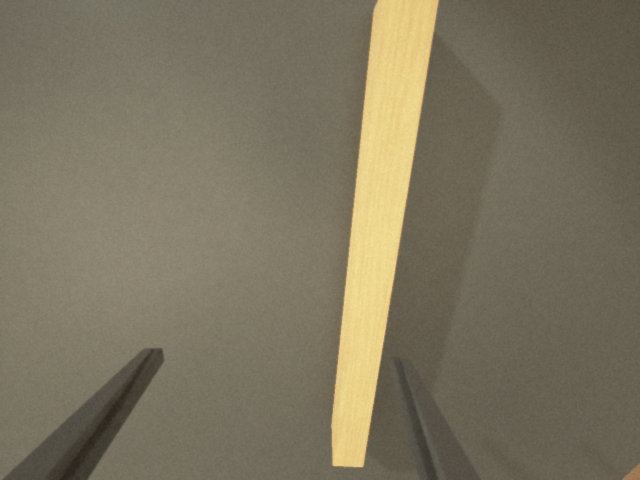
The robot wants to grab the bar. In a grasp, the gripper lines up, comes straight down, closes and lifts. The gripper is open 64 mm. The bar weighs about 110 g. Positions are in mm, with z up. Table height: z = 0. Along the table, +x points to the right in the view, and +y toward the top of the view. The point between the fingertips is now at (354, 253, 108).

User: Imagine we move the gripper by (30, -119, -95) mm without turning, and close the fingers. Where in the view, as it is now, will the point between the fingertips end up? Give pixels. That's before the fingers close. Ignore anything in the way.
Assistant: (347, 398)

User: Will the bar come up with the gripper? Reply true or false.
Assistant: true

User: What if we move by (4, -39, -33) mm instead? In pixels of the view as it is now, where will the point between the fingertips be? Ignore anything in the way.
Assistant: (302, 377)

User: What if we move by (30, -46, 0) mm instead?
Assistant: (374, 468)

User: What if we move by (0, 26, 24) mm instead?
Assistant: (254, 337)

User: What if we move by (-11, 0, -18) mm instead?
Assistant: (251, 320)

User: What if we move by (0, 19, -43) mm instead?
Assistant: (290, 239)

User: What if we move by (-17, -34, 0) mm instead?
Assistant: (230, 442)

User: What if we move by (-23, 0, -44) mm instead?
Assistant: (235, 281)
